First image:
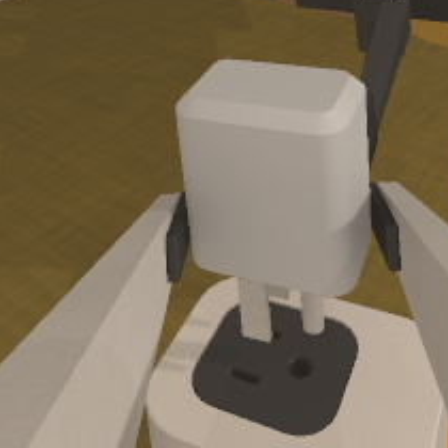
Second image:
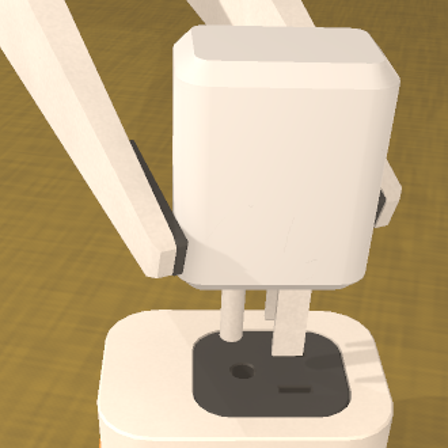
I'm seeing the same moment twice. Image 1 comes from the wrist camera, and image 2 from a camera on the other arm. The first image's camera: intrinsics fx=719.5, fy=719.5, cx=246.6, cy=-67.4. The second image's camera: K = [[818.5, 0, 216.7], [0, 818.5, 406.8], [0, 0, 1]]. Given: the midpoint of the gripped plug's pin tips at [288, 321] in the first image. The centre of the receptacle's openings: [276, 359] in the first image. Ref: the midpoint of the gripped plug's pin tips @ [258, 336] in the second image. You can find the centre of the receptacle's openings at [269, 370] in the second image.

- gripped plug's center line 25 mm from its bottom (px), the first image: [281, 226]
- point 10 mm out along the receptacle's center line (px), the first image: [273, 324]
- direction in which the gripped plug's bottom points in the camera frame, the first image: [0.08, 0.96, 0.26]
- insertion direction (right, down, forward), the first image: [0.07, 0.96, 0.28]
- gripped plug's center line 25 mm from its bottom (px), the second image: [268, 230]
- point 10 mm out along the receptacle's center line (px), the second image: [272, 333]
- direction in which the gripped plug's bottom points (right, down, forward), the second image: [-0.04, 0.75, 0.66]
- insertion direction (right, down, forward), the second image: [-0.02, 0.76, 0.64]
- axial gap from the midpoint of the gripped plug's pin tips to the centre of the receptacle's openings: 10.3 mm
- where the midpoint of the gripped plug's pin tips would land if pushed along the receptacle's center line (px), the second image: [256, 375]
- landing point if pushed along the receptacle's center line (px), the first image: [291, 357]

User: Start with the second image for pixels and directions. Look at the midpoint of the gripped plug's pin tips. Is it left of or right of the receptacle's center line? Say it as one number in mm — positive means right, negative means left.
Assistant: -2.9

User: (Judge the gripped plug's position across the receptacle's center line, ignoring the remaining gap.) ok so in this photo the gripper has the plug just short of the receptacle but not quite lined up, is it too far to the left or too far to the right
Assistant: too far to the left

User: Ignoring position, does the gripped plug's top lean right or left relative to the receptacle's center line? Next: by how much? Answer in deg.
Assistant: 1° right

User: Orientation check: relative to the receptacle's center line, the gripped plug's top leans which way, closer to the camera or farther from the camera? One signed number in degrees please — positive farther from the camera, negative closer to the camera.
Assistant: -1

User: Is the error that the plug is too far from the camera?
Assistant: No

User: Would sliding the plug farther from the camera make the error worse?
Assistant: No
